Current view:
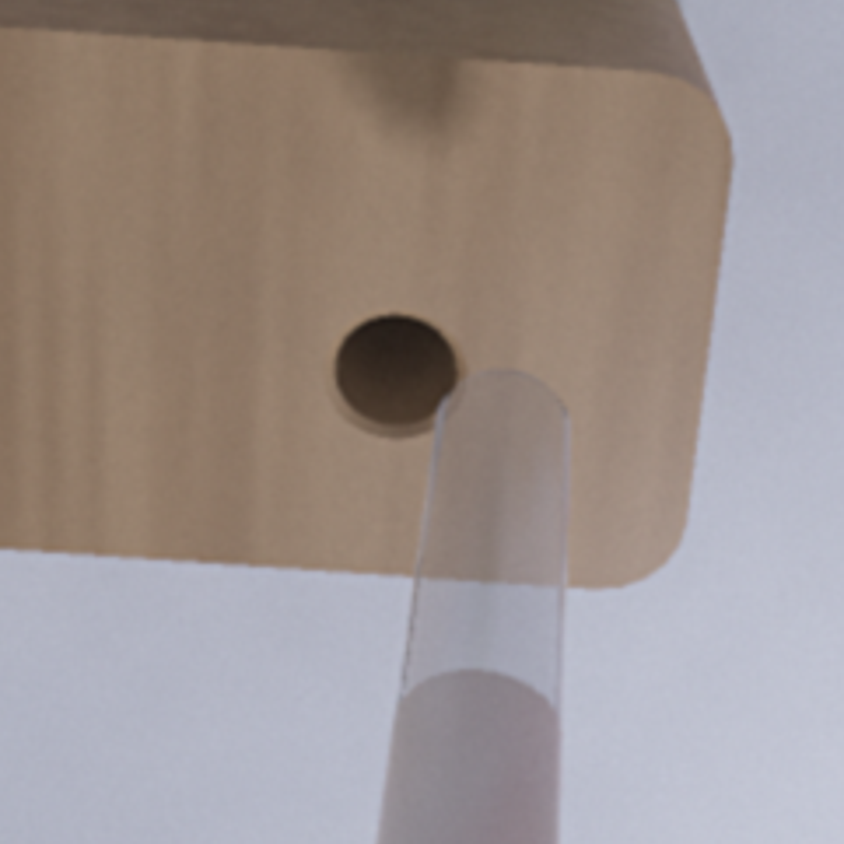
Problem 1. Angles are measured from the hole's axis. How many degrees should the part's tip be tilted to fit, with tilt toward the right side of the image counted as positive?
-3°

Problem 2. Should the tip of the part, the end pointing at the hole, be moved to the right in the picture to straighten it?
No

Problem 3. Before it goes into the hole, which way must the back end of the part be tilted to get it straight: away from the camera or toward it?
The back end must be tilted 8° toward the camera.

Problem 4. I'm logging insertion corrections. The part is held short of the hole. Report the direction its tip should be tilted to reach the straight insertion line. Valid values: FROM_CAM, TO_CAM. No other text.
FROM_CAM

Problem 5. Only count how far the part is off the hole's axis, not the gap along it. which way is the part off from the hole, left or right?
right

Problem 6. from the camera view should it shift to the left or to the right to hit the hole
to the left

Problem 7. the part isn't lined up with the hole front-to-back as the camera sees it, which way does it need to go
back, away from the camera

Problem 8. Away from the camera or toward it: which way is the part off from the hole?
toward

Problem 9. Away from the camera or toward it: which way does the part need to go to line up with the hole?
away
